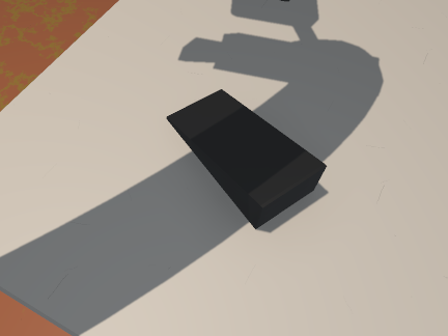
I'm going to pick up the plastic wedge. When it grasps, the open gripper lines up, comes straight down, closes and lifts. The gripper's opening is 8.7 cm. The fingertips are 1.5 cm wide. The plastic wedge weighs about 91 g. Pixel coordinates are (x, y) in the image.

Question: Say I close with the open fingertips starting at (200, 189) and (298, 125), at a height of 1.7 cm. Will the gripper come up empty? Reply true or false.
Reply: false
